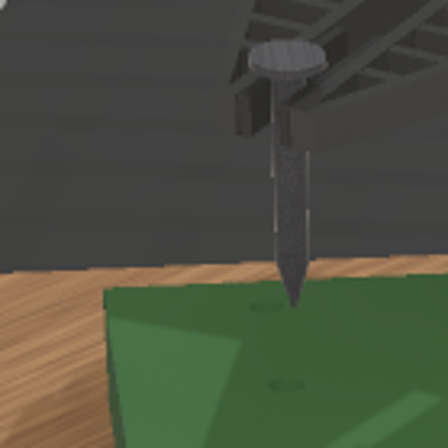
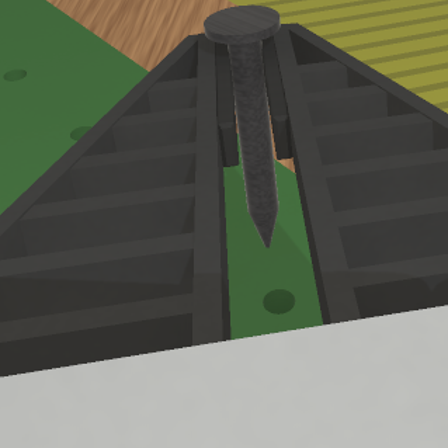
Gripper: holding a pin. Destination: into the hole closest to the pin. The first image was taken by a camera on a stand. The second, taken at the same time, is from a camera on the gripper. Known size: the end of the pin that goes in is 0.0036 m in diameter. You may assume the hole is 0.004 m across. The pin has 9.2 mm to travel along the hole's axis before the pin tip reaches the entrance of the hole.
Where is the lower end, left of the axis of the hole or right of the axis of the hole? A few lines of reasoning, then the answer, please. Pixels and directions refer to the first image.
Lower end at (293, 307), hole at (286, 385)
Gap along the axis ≈ 9.2 mm
Pushed straight in, it lands at (296, 386)
Its miss has a component of 9.5 px right
Scale that way ≈ 9.31 px/mm
Offset = 9.5 / 9.31 = 1.0 mm
Answer: right
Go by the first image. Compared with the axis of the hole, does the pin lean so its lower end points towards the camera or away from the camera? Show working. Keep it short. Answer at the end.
If it were straight, the pin would be seen about 69° from end-on
It's seen about 63° from end-on
Its top leans 69 - 63 = 6° towards the camera, so its lower end points away from the camera
Answer: away
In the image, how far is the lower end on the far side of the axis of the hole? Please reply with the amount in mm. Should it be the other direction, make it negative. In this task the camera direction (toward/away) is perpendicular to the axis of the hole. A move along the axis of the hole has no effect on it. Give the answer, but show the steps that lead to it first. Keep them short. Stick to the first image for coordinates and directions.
The first image: lower end at (293, 307), hole at (286, 385)
The second image: lower end at (267, 246), hole at (279, 301)
Let g be the gap along the axis, d the offset away from the first image's camera, and s the offset to the right in the first image
s ≈ 1.0 mm
In the first image it looks 8.3 mm out along the axis: 0.93 g + 0.38 d = 8.3
In the second image it looks 6.2 mm out along the axis: 0.68 g - 0.6 d - 0.41 s = 6.2
Solving: g = 9.2 mm, d = -0.6 mm
Answer: -0.6
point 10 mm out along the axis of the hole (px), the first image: (284, 298)
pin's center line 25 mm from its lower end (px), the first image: (288, 92)
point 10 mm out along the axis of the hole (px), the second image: (277, 240)
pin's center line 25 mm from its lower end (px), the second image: (246, 55)
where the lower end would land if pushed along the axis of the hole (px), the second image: (269, 302)
